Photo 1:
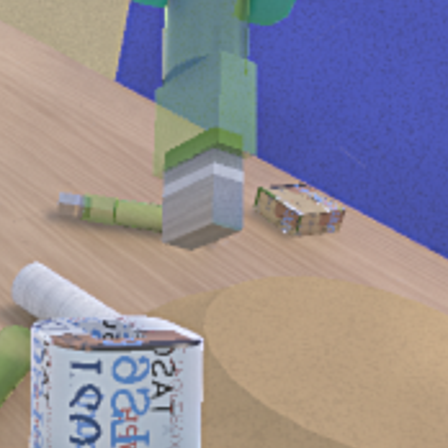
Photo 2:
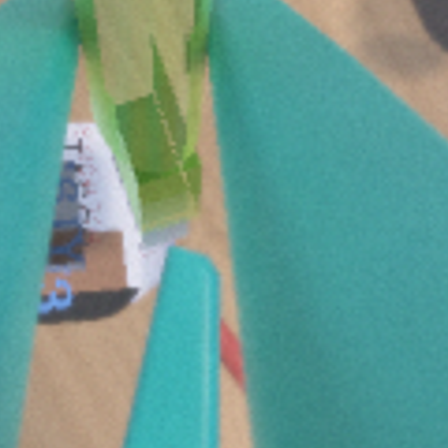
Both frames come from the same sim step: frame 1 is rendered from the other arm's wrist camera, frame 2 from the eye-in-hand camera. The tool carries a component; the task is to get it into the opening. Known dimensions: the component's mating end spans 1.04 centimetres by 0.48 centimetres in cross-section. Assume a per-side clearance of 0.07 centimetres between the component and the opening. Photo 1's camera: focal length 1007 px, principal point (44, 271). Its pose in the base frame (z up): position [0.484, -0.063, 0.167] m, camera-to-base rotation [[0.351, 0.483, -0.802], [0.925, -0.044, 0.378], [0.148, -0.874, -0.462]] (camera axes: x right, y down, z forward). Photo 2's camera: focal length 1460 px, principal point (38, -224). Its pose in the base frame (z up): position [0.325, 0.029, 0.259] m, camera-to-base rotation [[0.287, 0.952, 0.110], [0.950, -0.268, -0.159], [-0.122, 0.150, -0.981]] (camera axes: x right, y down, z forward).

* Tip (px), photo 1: (201, 237)
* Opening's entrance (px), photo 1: (108, 329)
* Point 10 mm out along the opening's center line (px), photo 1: (109, 249)
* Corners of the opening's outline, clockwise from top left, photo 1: (70, 322), (116, 320), (149, 337), (99, 339)
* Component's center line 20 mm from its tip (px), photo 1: (204, 96)
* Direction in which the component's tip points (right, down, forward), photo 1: [-0.07, 0.95, -0.30]
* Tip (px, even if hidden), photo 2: (148, 197)
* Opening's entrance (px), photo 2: (53, 216)
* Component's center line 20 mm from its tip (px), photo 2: (145, 119)
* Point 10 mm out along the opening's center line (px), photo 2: (33, 223)
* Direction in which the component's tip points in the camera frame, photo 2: [0.08, 0.59, 0.80]
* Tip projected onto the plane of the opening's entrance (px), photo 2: (163, 191)
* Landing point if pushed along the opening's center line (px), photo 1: (198, 322)
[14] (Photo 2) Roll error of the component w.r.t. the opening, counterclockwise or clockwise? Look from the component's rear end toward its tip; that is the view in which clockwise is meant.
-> Counterclockwise
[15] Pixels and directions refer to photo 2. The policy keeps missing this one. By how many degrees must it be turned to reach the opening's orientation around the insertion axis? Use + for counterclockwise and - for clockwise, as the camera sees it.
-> -14°
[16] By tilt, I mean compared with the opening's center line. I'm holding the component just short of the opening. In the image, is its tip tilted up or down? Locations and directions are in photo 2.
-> Down
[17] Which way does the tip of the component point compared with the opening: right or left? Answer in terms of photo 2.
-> Left
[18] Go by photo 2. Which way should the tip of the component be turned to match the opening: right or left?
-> Right
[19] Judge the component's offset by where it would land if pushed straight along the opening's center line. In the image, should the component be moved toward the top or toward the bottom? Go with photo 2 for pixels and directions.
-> Bottom
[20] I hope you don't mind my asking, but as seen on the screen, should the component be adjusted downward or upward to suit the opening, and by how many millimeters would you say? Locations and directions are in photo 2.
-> Downward, 3 mm
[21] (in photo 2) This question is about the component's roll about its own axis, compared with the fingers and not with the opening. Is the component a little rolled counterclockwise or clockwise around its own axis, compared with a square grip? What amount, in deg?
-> 18 degrees counterclockwise
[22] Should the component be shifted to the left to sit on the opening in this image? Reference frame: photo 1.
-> Yes
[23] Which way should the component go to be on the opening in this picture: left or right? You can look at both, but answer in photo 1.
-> left
